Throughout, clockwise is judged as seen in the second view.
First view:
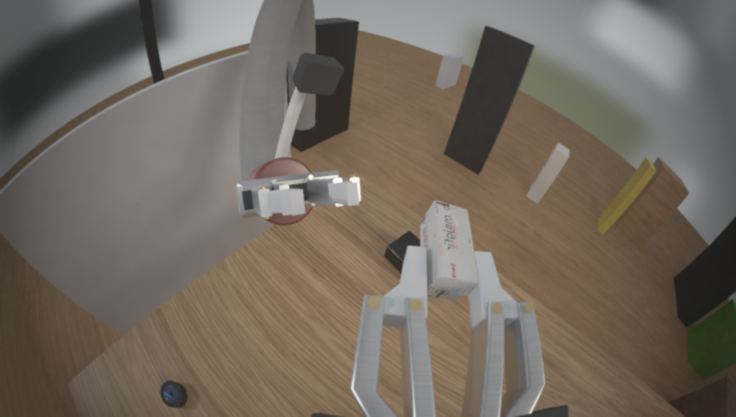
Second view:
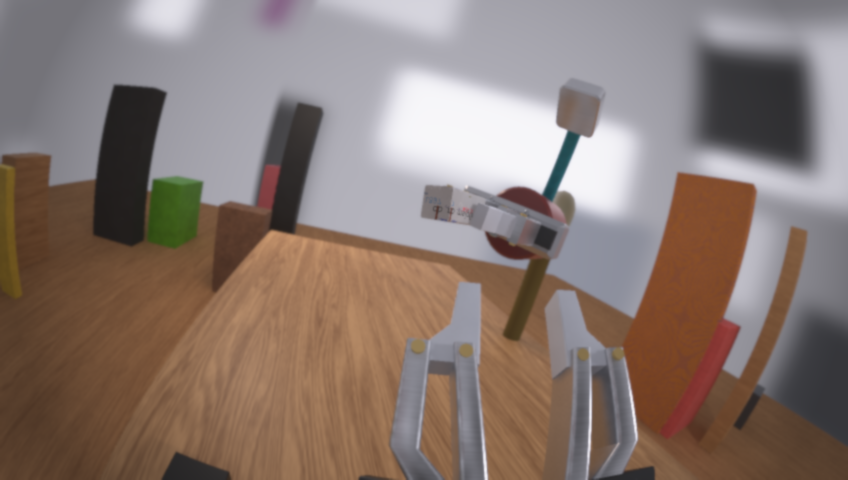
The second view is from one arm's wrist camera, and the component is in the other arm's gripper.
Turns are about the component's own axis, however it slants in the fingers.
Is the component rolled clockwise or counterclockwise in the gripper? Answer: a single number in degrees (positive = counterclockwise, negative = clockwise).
13.8
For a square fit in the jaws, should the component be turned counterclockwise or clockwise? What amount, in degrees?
clockwise, 13.8°
